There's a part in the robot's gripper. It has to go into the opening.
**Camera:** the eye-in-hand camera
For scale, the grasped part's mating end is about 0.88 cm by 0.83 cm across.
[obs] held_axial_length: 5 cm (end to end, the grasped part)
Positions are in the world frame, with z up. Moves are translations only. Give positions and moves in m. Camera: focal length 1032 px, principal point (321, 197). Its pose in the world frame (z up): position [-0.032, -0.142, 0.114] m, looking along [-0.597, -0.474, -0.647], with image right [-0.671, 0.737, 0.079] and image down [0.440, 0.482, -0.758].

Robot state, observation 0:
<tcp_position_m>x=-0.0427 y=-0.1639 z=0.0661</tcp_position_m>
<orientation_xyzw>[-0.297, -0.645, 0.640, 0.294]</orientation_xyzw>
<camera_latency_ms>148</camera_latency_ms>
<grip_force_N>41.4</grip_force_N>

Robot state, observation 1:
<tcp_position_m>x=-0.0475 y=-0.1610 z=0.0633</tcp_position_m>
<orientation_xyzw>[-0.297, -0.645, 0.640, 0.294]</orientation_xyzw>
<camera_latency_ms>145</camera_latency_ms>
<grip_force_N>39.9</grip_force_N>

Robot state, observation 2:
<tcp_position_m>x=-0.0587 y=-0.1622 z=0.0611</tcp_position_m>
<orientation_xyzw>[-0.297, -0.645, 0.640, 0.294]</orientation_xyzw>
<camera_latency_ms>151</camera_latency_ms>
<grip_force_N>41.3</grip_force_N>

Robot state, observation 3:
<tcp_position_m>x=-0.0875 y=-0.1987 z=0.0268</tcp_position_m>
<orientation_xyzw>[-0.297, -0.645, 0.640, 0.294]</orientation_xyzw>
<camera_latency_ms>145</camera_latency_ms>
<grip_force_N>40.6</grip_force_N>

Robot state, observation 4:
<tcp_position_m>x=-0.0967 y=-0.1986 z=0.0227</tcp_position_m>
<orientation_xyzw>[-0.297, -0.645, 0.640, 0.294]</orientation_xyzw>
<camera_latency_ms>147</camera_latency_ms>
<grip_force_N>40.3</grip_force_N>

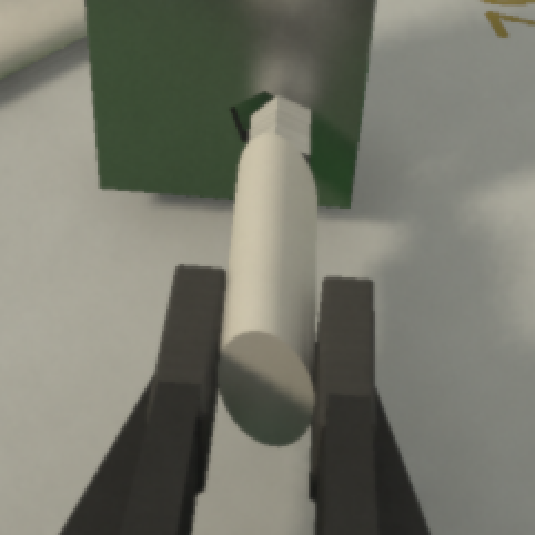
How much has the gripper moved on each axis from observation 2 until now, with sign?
x=-0.0380 y=-0.0364 z=-0.0384

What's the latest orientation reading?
[-0.297, -0.645, 0.640, 0.294]

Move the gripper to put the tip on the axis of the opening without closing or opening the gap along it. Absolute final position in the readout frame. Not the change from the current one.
x=-0.0949 y=-0.2007 z=0.0219
